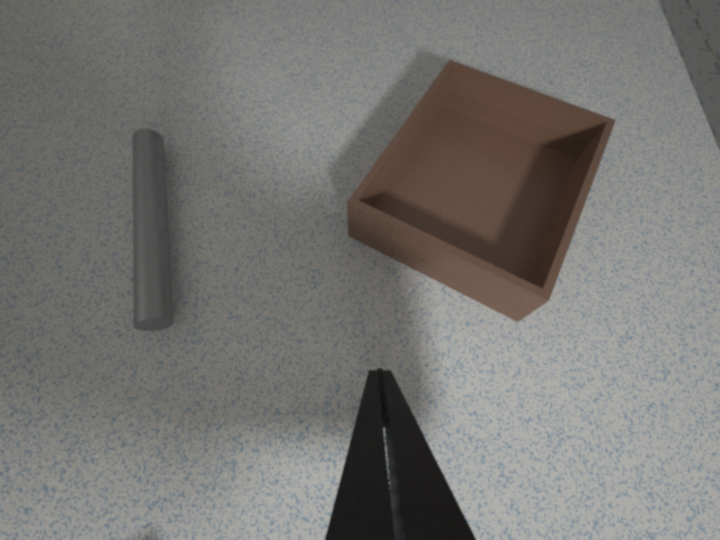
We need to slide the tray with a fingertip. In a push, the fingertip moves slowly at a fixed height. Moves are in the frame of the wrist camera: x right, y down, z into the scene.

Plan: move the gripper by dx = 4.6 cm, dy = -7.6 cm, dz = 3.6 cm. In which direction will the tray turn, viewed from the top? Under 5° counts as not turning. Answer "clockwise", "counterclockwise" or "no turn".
no turn
